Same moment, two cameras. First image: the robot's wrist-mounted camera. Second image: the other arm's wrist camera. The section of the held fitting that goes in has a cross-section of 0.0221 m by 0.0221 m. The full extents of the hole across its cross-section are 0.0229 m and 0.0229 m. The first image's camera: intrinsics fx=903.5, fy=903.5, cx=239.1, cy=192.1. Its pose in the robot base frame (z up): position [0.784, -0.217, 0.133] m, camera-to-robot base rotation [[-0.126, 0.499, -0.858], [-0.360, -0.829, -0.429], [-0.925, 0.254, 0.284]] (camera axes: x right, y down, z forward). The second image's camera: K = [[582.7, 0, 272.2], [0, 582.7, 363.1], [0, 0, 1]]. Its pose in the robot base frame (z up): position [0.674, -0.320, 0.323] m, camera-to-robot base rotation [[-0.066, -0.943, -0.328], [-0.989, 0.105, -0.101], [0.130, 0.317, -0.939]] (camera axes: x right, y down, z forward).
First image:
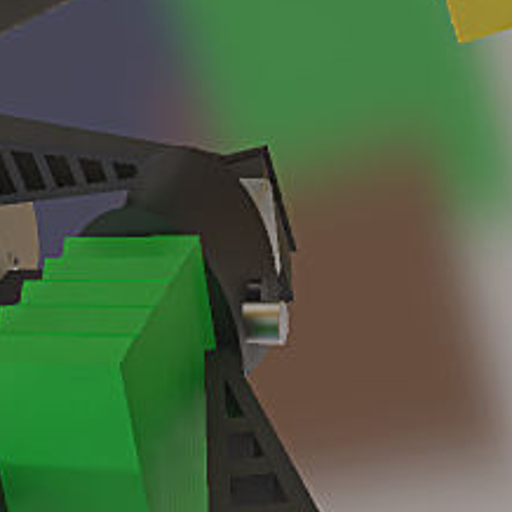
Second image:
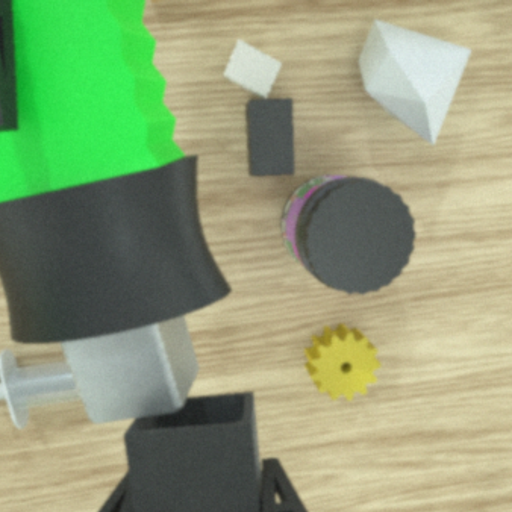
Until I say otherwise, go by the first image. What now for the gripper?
Swing the held fitting's tail end 13° right and 4° away from the camera, pivoting on its leading end. Roll it 7° counterclockwise, as seen from its tail end. Shift the held fitting 1 mm left and 12 mm away from the camera. Then push it straight in.

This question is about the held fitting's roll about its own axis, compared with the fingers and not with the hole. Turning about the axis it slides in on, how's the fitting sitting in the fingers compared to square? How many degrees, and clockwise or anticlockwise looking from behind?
3 degrees anticlockwise

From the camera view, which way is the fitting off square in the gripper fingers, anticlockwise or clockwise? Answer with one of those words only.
anticlockwise
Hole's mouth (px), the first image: (220, 265)
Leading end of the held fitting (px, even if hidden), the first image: (226, 225)
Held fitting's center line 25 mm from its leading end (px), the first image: (193, 280)
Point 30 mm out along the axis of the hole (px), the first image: (215, 348)
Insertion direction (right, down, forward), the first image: [0.01, -0.46, 0.89]
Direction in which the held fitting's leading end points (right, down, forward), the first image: [0.23, -0.38, 0.90]
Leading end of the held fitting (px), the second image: (148, 396)
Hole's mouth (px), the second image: (194, 410)
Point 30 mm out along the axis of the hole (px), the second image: (179, 280)
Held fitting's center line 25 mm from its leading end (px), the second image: (115, 296)
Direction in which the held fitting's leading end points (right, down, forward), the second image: [0.21, 0.90, 0.39]
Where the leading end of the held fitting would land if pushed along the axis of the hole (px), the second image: (150, 409)
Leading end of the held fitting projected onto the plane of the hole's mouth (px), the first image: (226, 218)

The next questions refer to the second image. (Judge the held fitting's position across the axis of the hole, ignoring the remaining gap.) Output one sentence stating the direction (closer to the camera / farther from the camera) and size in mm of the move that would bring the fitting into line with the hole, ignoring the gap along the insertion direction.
Move it 6 mm closer to the camera.
